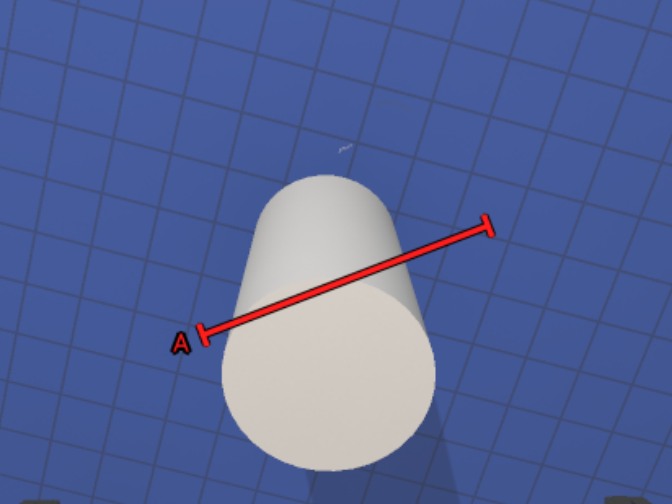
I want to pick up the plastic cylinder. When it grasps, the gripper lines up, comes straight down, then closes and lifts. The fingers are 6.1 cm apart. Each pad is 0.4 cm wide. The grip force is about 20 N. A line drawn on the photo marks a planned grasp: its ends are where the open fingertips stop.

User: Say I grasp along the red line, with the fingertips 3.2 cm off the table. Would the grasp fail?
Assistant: No.
